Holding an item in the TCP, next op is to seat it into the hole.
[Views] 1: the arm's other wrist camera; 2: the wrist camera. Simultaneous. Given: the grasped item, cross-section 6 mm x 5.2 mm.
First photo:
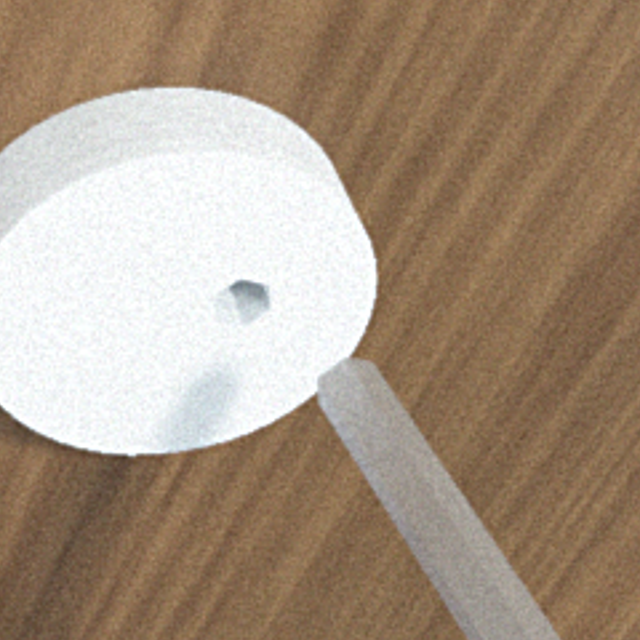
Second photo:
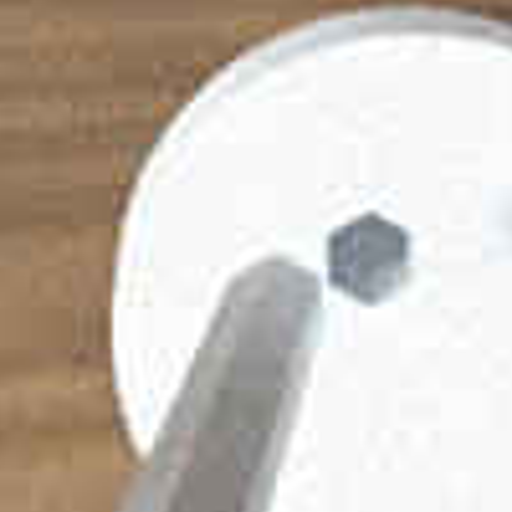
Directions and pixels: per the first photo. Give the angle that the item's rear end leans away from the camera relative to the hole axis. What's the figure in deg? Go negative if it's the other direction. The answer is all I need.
-2
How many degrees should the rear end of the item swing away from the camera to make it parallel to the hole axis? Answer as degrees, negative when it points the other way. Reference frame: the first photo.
2
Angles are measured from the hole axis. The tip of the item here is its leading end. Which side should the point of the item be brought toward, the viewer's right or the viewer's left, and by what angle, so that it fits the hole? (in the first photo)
The viewer's right, 7°
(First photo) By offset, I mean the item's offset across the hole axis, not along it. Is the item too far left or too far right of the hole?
right
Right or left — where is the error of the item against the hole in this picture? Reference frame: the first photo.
Right
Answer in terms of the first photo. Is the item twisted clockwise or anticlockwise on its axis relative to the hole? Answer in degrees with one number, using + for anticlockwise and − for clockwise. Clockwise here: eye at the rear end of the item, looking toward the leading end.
0
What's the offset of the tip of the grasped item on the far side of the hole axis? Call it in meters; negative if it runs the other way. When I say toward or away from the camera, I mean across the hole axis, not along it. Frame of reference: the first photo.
-0.0029
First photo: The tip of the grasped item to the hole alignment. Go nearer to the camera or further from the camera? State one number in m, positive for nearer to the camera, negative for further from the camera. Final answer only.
-0.0029
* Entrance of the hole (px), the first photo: (242, 303)
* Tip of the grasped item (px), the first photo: (343, 379)
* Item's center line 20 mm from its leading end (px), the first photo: (442, 530)
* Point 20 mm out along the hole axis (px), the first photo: (303, 452)
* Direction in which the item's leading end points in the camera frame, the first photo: [-0.52, -0.65, 0.55]
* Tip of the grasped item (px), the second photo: (277, 300)
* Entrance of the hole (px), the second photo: (371, 259)
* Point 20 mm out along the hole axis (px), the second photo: (390, 357)
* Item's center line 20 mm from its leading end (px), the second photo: (243, 389)
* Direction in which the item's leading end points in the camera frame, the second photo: [0.19, -0.02, 0.98]
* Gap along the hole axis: 0.0164 m
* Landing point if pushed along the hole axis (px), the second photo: (271, 225)
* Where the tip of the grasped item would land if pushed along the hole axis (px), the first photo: (291, 260)
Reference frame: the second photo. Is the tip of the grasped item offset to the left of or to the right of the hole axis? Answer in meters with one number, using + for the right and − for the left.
-0.0057
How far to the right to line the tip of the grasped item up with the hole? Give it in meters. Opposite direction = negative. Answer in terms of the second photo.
0.0057
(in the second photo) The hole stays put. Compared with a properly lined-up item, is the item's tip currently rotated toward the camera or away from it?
The tip is rotated 4° away from the camera.
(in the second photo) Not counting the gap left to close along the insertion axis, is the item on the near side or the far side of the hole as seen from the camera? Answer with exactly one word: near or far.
near
